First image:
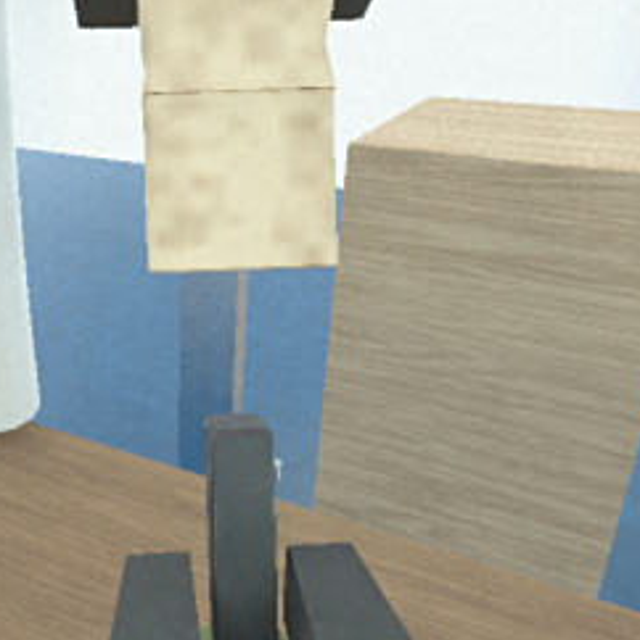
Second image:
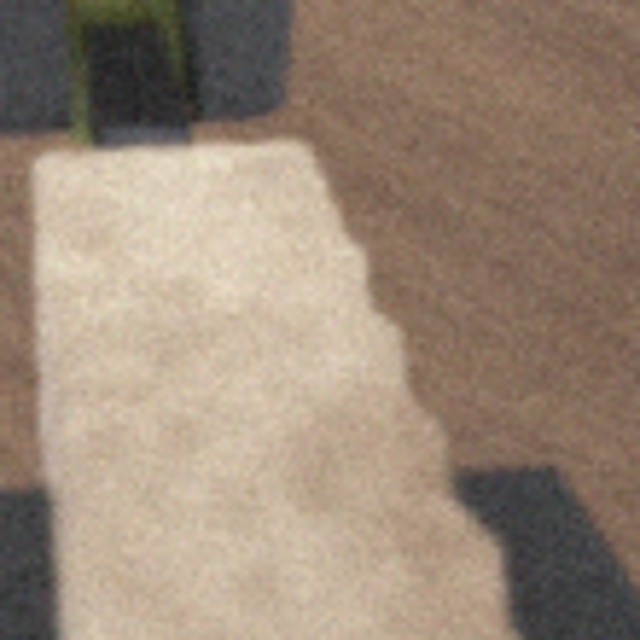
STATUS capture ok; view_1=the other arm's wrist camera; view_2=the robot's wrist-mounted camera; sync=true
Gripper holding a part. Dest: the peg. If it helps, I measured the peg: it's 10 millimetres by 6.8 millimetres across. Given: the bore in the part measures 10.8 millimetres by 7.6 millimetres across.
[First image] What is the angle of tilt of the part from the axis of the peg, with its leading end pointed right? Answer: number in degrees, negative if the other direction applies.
0

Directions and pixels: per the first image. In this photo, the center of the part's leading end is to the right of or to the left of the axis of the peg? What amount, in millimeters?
0.0 mm

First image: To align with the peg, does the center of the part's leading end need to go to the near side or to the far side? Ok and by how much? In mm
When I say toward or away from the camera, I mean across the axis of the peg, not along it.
0.0 mm
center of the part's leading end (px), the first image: [232, 269]
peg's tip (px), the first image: [237, 421]
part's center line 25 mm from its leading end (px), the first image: [226, 38]
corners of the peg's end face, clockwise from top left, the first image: [207, 414], [258, 412], [269, 428], [213, 430]
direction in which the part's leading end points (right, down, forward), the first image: [0.03, 1.00, 0.08]
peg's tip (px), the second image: [150, 191]
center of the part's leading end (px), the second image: [173, 294]
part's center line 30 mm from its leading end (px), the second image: [232, 559]
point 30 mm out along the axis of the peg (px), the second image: [195, 392]
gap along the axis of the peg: 17.0 mm
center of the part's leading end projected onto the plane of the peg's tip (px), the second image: [150, 191]
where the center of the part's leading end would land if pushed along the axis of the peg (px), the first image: [237, 421]
